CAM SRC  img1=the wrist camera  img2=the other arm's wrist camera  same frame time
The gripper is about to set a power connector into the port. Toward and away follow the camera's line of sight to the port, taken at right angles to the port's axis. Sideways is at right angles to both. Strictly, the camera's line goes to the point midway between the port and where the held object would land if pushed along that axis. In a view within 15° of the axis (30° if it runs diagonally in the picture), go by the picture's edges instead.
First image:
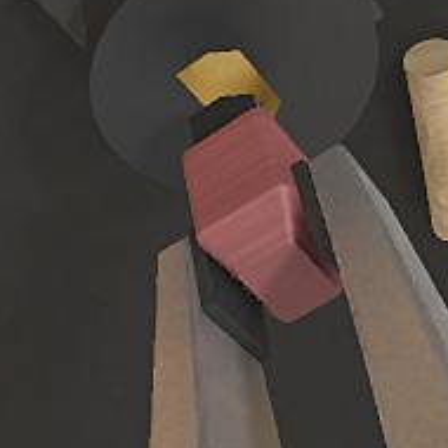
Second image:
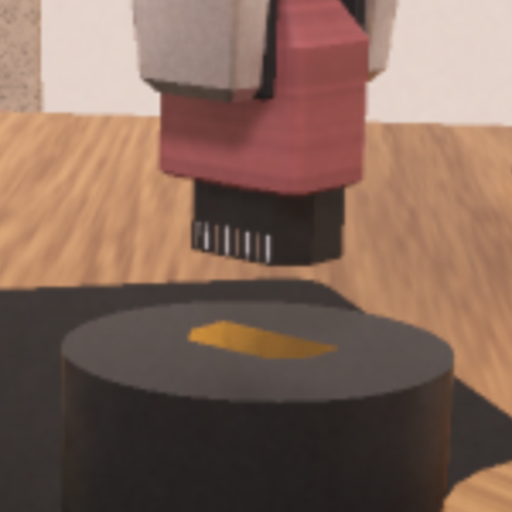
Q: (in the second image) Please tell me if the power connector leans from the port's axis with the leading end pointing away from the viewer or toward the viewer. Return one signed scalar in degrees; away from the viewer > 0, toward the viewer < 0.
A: 0.3

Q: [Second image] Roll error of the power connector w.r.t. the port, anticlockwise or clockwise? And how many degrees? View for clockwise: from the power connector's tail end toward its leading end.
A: 0.0°

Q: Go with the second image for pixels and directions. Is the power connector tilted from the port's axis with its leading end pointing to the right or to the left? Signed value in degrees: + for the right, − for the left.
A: 0.0
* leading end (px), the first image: (247, 136)
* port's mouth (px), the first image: (234, 94)
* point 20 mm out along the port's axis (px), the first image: (256, 165)
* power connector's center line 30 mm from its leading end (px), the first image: (283, 263)
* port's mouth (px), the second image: (254, 341)
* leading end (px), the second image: (257, 252)
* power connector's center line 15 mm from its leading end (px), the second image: (261, 139)
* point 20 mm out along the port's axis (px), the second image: (259, 193)
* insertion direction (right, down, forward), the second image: [-0.02, 0.94, 0.35]
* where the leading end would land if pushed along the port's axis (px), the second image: (255, 341)
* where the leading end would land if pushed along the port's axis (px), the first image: (234, 94)
